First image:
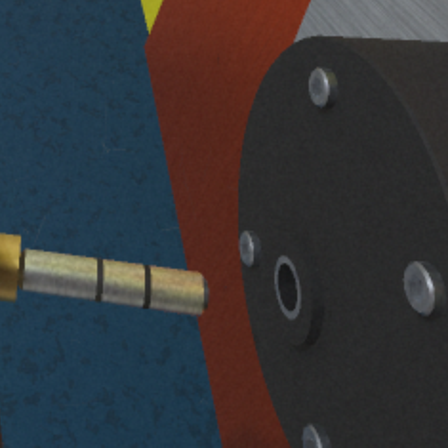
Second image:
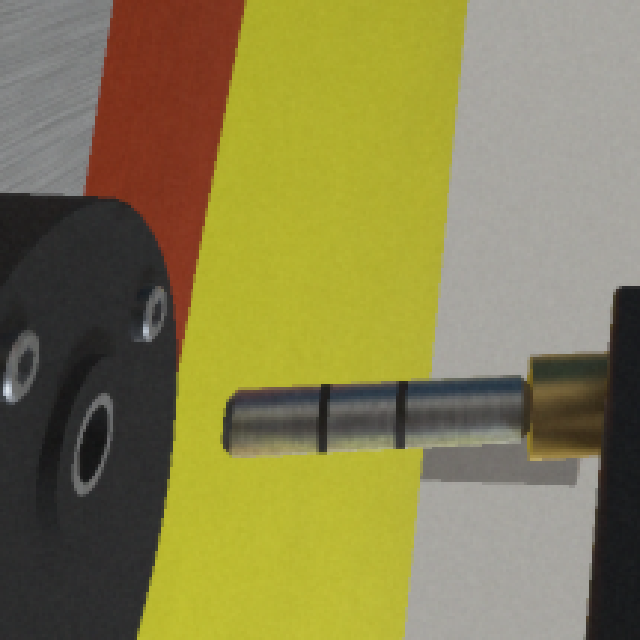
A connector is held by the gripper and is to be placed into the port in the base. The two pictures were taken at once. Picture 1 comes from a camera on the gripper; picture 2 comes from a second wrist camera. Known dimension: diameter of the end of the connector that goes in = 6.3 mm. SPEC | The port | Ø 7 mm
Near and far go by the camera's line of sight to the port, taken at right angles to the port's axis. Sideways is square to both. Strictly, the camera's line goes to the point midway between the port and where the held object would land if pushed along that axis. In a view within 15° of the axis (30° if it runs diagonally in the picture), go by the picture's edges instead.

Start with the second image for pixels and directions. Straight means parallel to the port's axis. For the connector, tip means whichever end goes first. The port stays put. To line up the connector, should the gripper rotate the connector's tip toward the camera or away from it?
Rotate the tip 7° away from the camera.
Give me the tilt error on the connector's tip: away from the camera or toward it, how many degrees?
Toward the camera, 7°
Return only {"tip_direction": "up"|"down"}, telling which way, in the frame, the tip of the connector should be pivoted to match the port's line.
{"tip_direction": "up"}
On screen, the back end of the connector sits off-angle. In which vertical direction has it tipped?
Up
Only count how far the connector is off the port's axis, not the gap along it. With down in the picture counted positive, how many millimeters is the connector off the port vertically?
-2 mm
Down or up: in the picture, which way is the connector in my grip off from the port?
up
